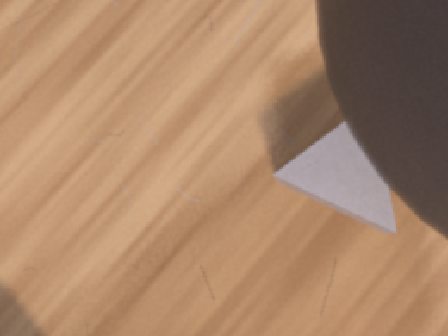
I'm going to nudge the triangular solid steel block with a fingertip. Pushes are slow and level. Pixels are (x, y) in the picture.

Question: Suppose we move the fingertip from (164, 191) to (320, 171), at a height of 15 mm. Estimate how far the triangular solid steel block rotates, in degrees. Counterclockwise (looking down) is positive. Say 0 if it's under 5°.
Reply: 0
